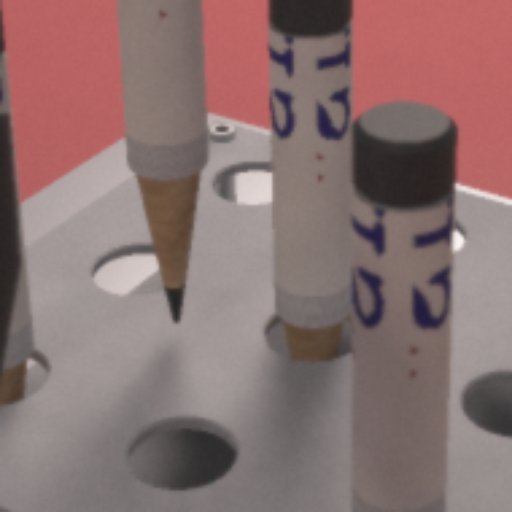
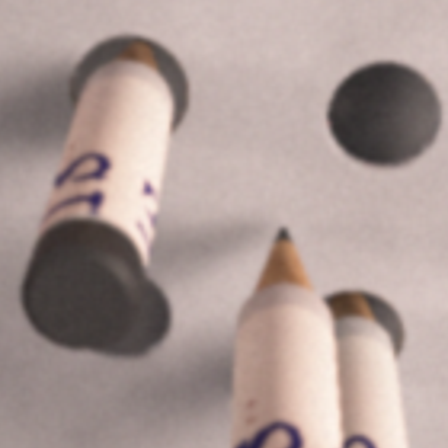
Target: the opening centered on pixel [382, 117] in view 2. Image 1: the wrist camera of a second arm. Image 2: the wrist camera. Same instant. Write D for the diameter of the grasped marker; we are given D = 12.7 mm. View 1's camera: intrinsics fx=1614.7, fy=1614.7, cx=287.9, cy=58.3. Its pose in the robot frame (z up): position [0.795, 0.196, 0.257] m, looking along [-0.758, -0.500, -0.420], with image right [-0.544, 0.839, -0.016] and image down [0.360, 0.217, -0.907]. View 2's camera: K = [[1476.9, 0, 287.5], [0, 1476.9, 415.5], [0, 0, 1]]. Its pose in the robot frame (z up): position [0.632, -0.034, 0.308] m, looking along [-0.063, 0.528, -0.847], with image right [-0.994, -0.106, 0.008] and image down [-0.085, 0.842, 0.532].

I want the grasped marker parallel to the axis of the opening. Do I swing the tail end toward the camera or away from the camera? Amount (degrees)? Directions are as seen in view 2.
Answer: 0.0°

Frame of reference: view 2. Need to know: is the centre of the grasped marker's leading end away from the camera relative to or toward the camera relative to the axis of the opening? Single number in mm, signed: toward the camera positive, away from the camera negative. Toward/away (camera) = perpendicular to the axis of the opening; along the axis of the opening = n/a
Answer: -15.0

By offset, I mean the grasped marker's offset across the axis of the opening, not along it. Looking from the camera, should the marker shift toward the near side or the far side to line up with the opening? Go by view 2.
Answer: Near side
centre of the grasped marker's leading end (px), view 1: (176, 320)
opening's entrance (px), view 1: (138, 268)
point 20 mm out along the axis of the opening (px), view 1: (131, 168)
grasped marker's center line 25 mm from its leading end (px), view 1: (169, 186)
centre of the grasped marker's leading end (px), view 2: (283, 230)
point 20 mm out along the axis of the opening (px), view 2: (392, 172)
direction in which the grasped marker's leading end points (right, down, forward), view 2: [-0.01, -0.53, 0.85]
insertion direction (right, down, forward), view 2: [-0.01, -0.53, 0.85]
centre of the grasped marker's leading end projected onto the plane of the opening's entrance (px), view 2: (283, 222)
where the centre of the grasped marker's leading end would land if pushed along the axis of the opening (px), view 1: (177, 334)
